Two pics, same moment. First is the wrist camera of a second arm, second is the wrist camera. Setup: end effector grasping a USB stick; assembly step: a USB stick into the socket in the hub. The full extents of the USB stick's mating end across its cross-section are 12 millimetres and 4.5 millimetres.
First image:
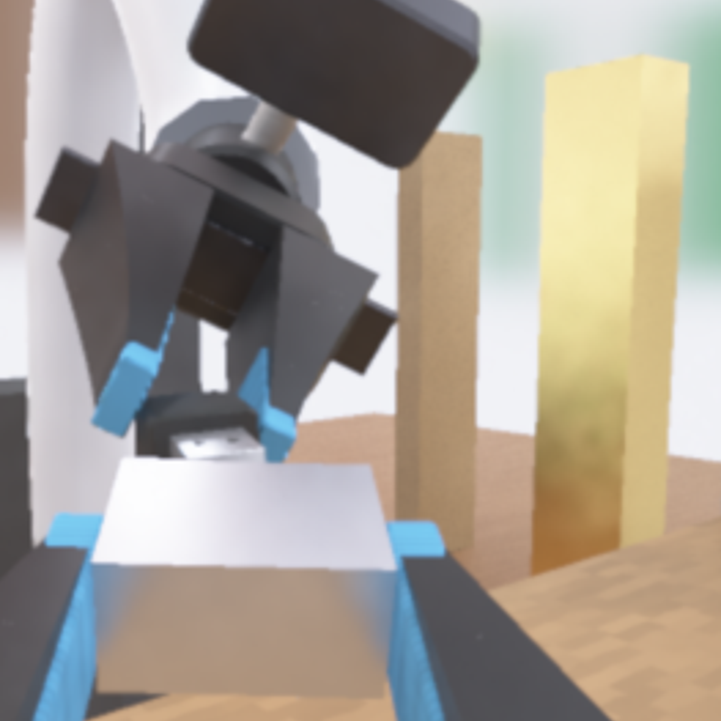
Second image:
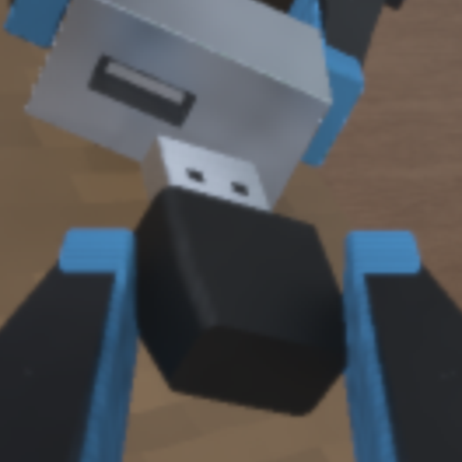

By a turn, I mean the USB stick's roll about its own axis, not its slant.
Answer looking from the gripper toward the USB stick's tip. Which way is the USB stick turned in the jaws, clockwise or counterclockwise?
clockwise

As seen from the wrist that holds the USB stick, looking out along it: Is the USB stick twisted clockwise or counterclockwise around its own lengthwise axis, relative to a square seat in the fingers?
clockwise

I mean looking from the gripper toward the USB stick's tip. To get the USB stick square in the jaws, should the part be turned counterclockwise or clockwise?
counterclockwise

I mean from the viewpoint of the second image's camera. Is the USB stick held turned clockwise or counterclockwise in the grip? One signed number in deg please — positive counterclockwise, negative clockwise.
-29
